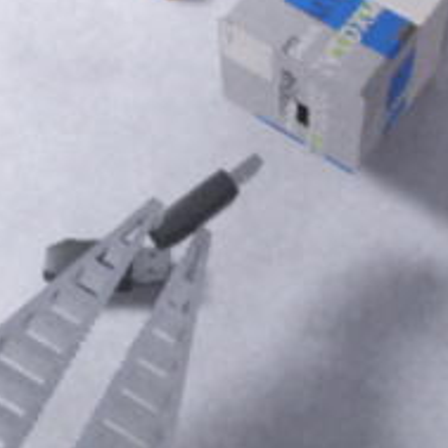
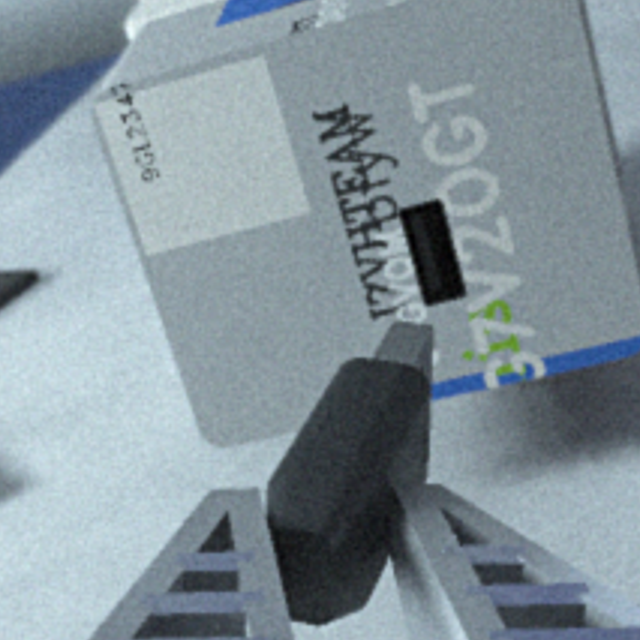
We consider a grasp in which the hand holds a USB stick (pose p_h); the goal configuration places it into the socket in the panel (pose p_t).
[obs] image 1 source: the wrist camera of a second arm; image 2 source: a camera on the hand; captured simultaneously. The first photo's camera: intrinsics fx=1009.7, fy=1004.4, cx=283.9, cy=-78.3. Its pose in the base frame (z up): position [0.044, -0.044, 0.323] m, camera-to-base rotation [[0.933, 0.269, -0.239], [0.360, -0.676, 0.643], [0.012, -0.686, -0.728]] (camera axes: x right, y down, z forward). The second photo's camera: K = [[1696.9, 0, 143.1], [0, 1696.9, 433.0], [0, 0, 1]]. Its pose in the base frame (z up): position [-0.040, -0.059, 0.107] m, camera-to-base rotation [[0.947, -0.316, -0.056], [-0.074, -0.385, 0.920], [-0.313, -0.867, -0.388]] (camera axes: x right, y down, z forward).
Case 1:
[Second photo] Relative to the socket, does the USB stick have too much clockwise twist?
Yes.

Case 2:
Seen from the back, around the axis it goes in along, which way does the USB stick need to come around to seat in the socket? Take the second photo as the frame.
Counterclockwise

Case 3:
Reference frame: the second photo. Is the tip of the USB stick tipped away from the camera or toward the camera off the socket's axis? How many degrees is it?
toward, 3°

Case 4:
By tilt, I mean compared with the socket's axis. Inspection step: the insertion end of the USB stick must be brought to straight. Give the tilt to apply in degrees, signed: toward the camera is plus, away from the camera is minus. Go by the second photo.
-3°

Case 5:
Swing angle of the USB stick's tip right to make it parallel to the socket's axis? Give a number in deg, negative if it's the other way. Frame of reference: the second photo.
-14

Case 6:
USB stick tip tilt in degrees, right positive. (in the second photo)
14

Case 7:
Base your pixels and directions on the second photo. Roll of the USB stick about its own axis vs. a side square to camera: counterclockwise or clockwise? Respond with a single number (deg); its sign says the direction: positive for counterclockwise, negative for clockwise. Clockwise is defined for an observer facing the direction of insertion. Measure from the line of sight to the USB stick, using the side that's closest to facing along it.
23

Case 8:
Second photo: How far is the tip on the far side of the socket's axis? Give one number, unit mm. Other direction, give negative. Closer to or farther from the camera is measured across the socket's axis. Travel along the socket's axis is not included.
5.6

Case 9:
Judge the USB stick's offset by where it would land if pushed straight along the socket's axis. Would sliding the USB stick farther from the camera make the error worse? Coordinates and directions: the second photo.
Yes
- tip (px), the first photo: [256, 162]
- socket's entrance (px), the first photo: [302, 114]
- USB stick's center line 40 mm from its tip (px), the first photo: [156, 239]
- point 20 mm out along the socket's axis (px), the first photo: [267, 158]
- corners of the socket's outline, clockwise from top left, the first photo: [296, 100], [309, 107], [308, 128], [295, 121]
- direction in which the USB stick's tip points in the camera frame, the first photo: [0.75, -0.47, 0.46]
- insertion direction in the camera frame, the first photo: [0.57, -0.60, 0.57]
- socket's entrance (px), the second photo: [433, 253]
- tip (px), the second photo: [412, 370]
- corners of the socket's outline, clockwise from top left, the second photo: [397, 209], [442, 197], [468, 297], [424, 307]
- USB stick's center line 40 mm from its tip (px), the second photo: [301, 574]
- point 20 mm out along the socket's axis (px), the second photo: [433, 319]
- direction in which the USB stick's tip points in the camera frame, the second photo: [0.37, -0.48, 0.79]
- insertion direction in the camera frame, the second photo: [0.15, -0.45, 0.88]
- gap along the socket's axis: 21.0 mm
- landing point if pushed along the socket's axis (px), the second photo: [413, 297]
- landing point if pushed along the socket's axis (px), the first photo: [293, 117]

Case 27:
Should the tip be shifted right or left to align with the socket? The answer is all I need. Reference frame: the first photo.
right
